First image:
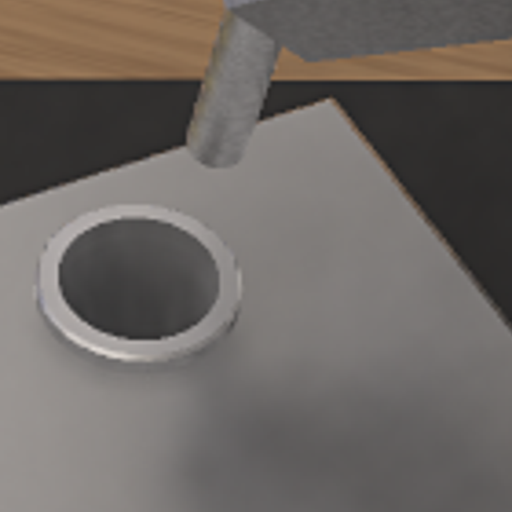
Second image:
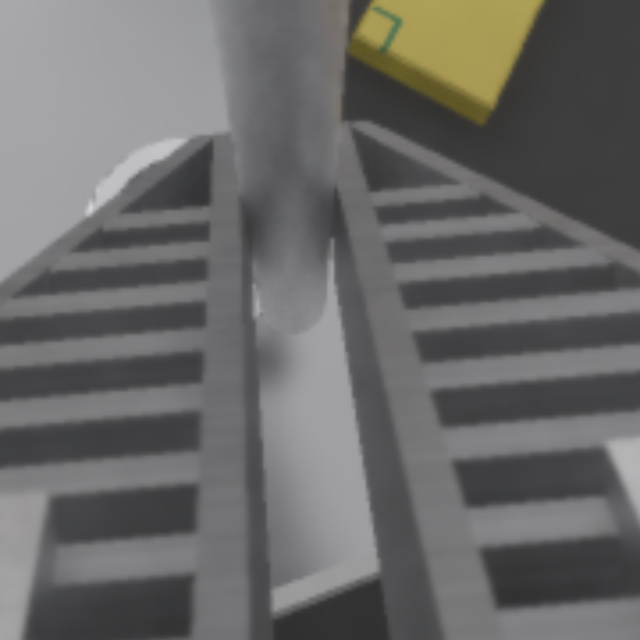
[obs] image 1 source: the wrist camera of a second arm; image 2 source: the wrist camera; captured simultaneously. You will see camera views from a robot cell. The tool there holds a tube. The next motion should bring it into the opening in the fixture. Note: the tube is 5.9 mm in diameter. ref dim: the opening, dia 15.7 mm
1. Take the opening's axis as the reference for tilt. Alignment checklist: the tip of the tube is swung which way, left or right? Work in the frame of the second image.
right
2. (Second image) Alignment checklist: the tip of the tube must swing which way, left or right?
left
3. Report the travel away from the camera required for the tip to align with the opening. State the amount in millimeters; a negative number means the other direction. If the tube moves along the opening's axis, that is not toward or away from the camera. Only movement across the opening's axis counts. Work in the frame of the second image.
5.2
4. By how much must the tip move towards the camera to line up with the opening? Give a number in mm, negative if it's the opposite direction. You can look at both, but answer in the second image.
-5.2
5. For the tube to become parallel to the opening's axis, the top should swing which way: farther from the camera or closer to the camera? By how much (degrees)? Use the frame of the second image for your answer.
7° farther
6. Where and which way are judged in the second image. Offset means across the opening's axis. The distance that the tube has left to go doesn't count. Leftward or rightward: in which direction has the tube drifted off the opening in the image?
Rightward
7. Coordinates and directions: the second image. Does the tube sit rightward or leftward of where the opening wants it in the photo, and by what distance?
Rightward, 10.8 mm
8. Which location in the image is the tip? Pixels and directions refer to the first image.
[216, 143]
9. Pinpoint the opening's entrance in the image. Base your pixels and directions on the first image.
[138, 277]
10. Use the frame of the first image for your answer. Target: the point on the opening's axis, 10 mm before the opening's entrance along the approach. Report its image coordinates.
[145, 207]
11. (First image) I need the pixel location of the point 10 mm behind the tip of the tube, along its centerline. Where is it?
[236, 79]
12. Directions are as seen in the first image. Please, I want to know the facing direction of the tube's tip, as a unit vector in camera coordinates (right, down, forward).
[-0.07, 0.55, 0.83]
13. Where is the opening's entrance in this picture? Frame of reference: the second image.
[188, 233]
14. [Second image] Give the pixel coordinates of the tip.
[292, 297]
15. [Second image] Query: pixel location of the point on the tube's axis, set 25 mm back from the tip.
[289, 226]
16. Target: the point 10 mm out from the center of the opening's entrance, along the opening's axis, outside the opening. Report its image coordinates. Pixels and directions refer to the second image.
[195, 197]
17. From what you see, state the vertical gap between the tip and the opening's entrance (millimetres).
8.9
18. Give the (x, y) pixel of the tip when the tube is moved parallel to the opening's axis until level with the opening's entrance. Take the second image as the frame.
[279, 324]
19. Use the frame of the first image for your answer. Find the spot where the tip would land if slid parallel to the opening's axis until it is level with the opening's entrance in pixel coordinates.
[208, 206]
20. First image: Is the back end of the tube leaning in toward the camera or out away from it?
toward
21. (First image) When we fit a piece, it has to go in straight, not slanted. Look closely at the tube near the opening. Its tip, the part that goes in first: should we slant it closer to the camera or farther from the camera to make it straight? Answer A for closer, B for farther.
A
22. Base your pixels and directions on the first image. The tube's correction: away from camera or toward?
Toward the camera.
